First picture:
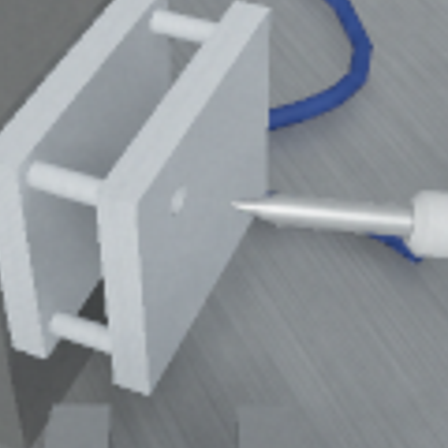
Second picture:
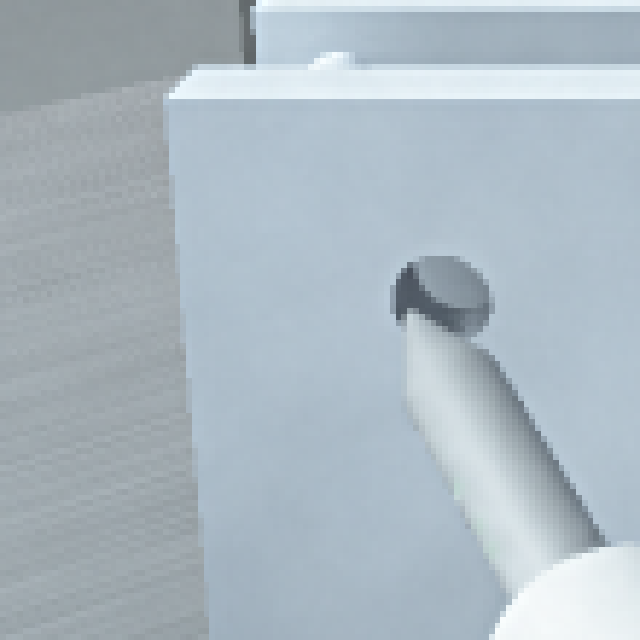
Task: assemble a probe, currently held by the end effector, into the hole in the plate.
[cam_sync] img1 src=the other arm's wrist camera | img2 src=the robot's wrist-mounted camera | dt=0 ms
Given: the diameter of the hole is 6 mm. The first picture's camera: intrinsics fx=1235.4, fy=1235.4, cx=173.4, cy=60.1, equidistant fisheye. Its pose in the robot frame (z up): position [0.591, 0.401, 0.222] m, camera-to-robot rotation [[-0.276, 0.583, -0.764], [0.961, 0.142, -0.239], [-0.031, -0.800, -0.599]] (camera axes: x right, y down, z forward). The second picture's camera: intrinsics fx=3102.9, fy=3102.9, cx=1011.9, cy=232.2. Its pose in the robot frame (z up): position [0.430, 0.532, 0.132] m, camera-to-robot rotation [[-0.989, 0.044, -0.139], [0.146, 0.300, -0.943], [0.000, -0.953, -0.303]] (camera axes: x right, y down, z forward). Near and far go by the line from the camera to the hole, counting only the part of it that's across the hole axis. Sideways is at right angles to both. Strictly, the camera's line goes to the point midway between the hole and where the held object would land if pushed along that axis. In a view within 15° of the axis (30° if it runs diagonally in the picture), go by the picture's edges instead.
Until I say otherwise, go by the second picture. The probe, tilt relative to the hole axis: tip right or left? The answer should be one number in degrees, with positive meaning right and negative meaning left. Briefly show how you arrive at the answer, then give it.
Tip at (412, 317)
20 mm back along its center line: (516, 498)
If it were straight, that would be at (339, 447)
The difference has a component of 180.8 px right
At about 19.72 px/mm, that's 180.8 / 19.72 = 9.2 mm
Its back end leans asin(9.2 / 20) = 27° that way, so its tip points left
Final answer: -27
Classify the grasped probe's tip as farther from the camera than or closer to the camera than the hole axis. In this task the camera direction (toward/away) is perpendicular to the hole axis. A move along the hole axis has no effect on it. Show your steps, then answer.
The second picture: tip at (412, 317), hole at (441, 301)
The first picture: tip at (231, 204), hole at (177, 201)
Let g be the gap along the axis, d the offset away from the second picture's camera, and s the offset to the right in the second picture
s ≈ -1.0 mm
In the second picture it looks 1.5 mm out along the axis: 0.37 g + 0.93 d + 0.01 s = 1.5
In the first picture it looks 9.1 mm out along the axis: 0.95 g + 0.09 d + 0.3 s = 9.1
Solving: g = 10.1 mm, d = -2.4 mm
Final answer: Closer
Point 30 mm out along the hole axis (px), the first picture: (338, 246)
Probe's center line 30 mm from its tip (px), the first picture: (396, 220)
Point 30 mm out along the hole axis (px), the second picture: (338, 493)
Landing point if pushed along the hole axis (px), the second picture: (443, 261)
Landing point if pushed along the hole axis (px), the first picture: (177, 189)
